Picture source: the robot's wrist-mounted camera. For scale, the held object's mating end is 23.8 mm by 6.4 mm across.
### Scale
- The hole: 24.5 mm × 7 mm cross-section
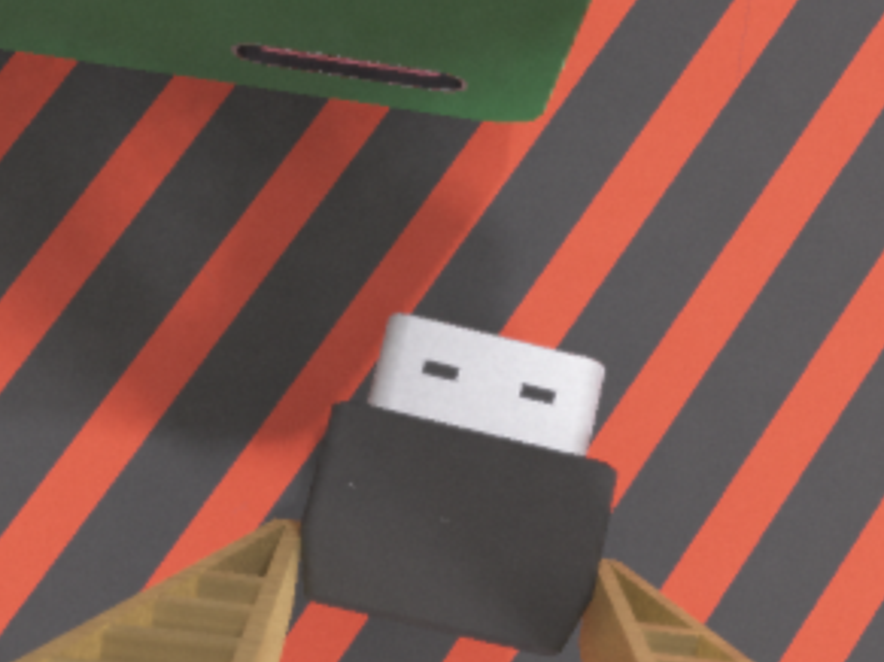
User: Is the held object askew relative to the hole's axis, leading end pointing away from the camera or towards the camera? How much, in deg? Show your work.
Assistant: If it were straight, the held object would be seen about 84° from end-on
It's seen about 75° from end-on
Its tail end leans 84 - 75 = 9° towards the camera, so its leading end points away from the camera
Answer: Away, 9°

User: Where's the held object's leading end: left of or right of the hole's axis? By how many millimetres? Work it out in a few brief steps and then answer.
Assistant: Leading end at x=497, y=343, hole at x=350, y=68
Gap along the axis ≈ 27.4 mm
Pushed straight in, it lands at x=529, y=98
Its miss has a component of 182.0 px right
Scale that way ≈ 9.18 px/mm
Offset = 182.0 / 9.18 = 19.8 mm
Answer: Right, 19.8 mm

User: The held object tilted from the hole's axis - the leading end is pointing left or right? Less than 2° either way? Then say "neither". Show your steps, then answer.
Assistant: Leading end at x=497, y=343
30 mm back along its center line: x=432, y=620
If it were straight, that would be at x=459, y=625
The difference has a component of 30.1 px left
At about 9.66 px/mm, that's 30.1 / 9.66 = 3.1 mm
Its tail end leans asin(3.1 / 30) = 6° that way, so its leading end points right
Answer: Right

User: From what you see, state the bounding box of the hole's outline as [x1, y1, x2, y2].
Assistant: [236, 45, 461, 90]

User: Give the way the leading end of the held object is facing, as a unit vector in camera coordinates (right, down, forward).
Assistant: [0.21, -0.93, 0.31]
